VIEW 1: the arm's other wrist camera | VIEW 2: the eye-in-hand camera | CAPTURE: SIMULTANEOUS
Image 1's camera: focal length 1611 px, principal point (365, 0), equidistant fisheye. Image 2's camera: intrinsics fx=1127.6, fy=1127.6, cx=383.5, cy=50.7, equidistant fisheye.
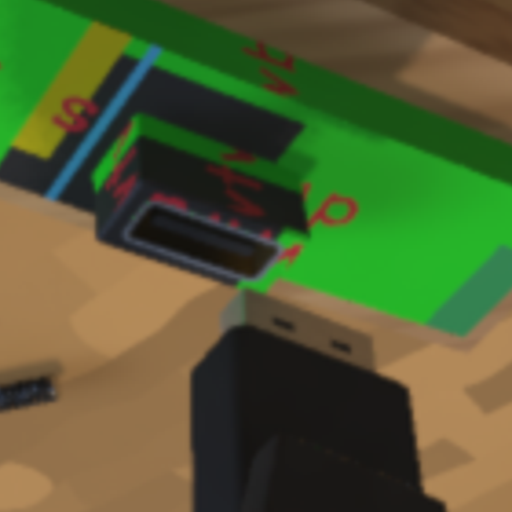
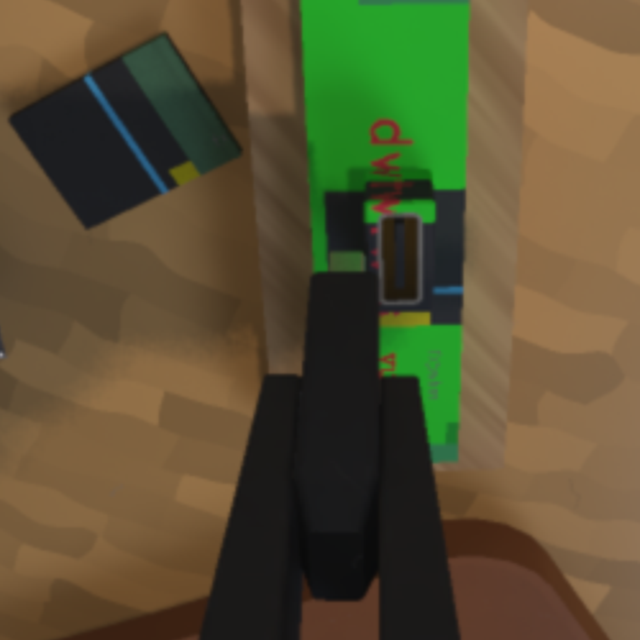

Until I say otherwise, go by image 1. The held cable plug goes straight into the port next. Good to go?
No. Swing the held cable plug's back end 3° to the right and 3° further from the camera, pivoting on its tip. Shift the held cable plug 8 mm to the left and 3 mm further from the camera. Then push it straight in.
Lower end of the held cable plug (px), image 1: (296, 324)
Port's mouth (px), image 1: (204, 242)
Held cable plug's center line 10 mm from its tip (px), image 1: (303, 409)
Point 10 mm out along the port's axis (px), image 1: (211, 319)
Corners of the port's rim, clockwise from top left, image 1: (151, 202), (281, 248), (254, 279), (125, 236)
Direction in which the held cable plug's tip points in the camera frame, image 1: [-0.09, -0.59, 0.80]
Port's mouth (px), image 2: (400, 259)
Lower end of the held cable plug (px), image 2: (347, 293)
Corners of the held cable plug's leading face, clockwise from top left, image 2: (329, 251), (364, 251), (365, 333), (331, 332)
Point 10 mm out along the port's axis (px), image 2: (401, 299)
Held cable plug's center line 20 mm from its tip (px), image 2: (343, 399)
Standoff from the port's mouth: 14 mm
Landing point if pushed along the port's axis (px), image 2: (349, 235)
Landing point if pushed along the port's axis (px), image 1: (280, 210)

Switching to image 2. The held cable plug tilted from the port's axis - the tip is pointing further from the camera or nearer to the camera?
Nearer

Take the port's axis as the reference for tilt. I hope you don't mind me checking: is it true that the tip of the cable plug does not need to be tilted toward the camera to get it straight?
Yes
